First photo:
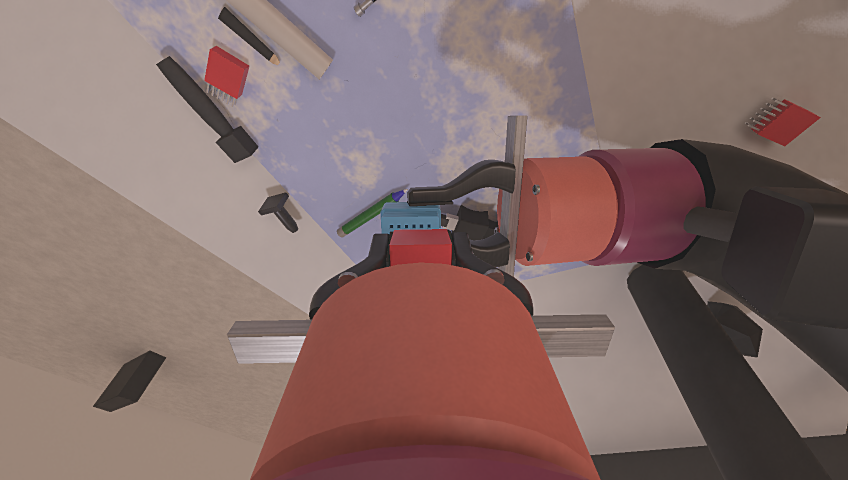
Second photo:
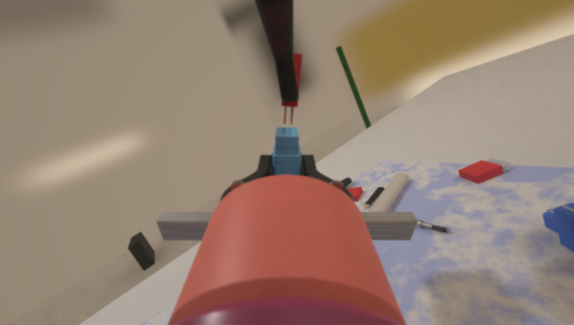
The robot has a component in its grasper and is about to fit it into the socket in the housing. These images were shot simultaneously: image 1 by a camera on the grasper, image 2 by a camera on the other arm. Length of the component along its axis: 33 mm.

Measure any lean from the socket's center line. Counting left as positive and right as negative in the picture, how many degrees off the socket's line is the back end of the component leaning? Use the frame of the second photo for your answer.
-4.5°

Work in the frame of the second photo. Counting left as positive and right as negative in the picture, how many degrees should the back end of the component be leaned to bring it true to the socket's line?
4.5°

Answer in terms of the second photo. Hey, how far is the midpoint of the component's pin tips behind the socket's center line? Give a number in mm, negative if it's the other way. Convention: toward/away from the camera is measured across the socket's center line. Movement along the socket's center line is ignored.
-4.8
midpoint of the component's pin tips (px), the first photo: (420, 233)
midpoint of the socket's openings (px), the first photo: (410, 230)
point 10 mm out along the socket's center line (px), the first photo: (409, 236)
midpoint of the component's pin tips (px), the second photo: (287, 121)
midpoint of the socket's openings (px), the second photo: (286, 131)
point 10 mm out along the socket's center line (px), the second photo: (286, 114)
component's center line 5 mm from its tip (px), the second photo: (288, 111)
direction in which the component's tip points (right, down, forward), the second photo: [-0.08, 0.94, 0.34]
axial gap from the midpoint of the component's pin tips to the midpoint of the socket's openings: 6.8 mm
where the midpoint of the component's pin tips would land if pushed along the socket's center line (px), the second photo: (287, 133)
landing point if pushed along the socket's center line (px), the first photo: (420, 228)
